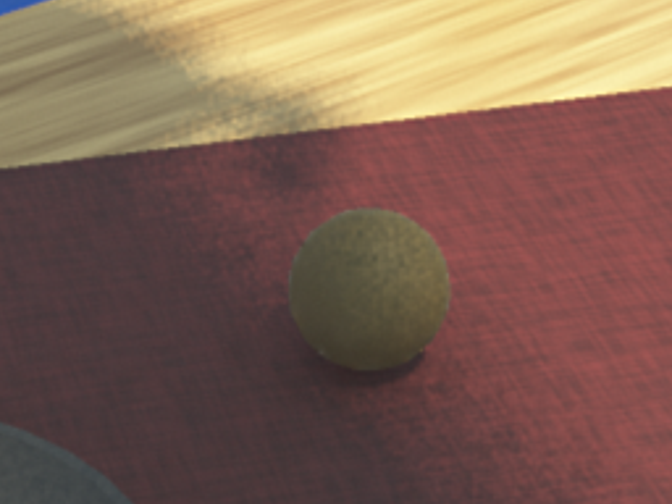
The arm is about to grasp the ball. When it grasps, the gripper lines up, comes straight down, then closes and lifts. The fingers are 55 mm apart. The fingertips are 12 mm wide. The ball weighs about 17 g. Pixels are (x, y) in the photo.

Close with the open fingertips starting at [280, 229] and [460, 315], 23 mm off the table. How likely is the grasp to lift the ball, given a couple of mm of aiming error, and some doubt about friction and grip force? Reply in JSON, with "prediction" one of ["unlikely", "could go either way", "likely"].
{"prediction": "could go either way"}
